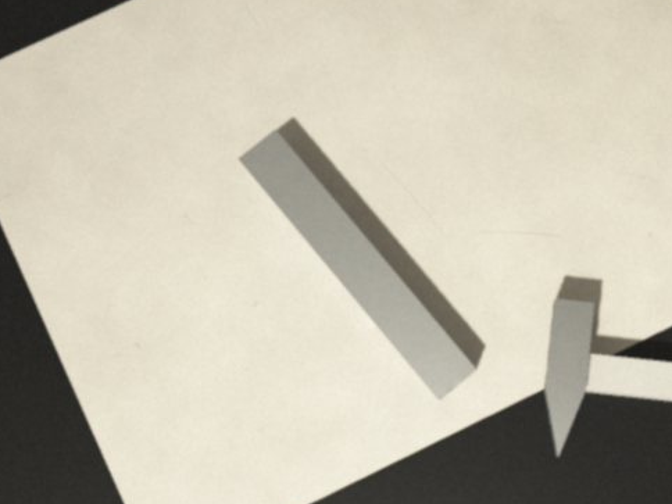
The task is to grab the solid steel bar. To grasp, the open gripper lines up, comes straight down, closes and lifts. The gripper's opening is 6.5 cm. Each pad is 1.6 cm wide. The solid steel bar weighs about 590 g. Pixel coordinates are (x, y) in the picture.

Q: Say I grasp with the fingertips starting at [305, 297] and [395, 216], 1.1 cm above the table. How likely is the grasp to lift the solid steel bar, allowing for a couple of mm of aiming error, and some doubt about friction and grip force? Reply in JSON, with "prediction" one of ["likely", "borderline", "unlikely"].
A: {"prediction": "likely"}
